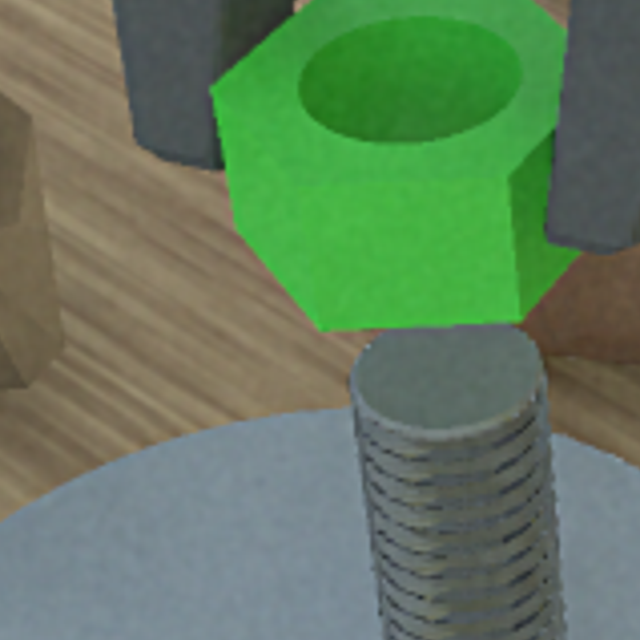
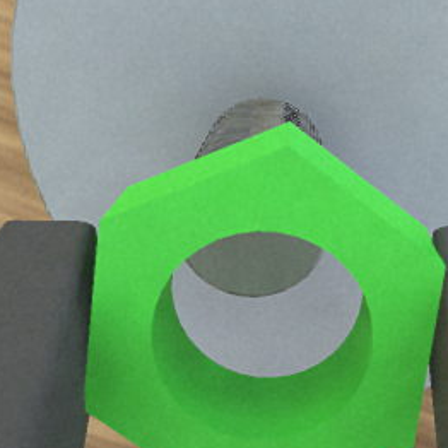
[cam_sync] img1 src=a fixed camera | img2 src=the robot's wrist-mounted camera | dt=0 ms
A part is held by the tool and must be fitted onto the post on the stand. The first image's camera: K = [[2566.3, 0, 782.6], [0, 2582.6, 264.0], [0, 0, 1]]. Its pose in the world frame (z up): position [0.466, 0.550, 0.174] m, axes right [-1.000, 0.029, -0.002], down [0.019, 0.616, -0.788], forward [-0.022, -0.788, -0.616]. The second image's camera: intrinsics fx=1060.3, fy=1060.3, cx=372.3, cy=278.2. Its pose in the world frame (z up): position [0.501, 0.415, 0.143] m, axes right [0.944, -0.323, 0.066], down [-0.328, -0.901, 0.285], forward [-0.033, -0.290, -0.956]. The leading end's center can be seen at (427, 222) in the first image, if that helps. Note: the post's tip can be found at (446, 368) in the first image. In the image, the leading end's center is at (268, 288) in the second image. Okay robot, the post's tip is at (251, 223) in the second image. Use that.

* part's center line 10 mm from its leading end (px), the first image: (415, 117)
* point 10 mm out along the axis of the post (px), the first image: (435, 269)
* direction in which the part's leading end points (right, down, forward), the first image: [0.01, 0.78, 0.63]
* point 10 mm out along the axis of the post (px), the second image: (247, 250)
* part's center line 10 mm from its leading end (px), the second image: (264, 323)
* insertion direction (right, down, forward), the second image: [-0.07, -0.28, 0.96]
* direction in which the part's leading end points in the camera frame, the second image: [-0.07, -0.27, 0.96]
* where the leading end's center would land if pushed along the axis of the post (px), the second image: (271, 252)
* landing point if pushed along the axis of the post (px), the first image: (440, 341)

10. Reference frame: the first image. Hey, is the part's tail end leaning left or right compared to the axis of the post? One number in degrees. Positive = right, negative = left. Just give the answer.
0

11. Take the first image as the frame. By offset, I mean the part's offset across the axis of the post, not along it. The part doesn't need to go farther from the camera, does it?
No, it doesn't.

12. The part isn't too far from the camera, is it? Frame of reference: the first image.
Yes, it is.

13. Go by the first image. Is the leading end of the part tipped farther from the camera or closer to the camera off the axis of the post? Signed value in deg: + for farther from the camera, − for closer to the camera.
+1

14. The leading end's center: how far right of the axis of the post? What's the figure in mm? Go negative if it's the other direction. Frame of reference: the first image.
-0.3

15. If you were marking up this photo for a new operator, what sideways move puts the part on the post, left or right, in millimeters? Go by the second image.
Left, 1.8 mm
